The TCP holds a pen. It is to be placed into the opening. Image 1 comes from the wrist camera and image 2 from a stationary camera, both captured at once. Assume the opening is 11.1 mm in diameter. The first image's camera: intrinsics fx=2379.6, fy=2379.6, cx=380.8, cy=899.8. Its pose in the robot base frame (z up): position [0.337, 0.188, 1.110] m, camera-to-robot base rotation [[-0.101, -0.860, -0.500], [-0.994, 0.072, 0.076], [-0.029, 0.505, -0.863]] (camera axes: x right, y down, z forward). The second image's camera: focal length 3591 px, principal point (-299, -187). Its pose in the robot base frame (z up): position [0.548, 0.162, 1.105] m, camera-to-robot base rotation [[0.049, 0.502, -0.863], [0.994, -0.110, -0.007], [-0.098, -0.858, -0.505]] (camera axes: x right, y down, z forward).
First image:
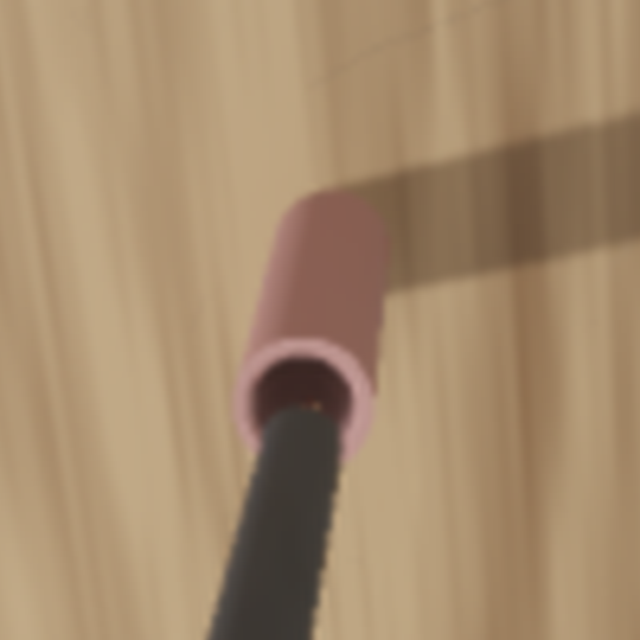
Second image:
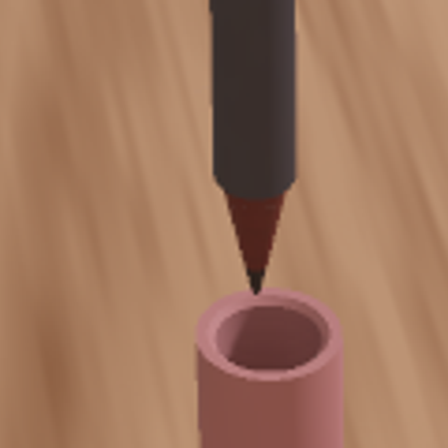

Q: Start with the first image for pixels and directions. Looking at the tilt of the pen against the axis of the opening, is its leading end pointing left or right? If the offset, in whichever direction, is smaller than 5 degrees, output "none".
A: none
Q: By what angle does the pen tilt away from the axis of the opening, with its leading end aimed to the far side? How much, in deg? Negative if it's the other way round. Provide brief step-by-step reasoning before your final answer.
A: If it were straight, the pen would be seen about 19° from end-on
It's seen about 17° from end-on
Its rear end leans 19 - 17 = 2° to the near side, so its leading end points to the far side
Answer: 2
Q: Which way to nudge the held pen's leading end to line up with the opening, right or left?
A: Left
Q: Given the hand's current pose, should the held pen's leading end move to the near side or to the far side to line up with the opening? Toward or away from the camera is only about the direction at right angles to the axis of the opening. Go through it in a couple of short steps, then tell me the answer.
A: The first image: leading end at (312, 401), opening at (303, 407)
The second image: leading end at (256, 292), opening at (268, 333)
Let g be the gap along the axis, d the offset away from the first image's camera, and s the offset to the right in the first image
s ≈ 0.8 mm
In the first image it looks -0.7 mm out along the axis: 0.32 g + 0.95 d = -0.7
In the second image it looks 4.1 mm out along the axis: 0.78 g + 0.63 d + 0.07 s = 4.1
Solving: g = 7.9 mm, d = -3.4 mm
Answer: Far side
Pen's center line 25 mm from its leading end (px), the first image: (295, 478)
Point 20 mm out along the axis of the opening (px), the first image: (292, 472)
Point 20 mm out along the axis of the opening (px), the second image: (265, 178)
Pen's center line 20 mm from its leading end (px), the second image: (254, 137)
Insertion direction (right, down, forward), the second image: [0.10, 0.86, 0.50]
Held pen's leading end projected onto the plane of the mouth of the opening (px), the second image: (257, 354)
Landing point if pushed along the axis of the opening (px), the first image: (316, 377)
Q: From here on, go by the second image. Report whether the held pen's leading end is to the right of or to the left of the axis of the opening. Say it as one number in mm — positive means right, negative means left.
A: -1.2
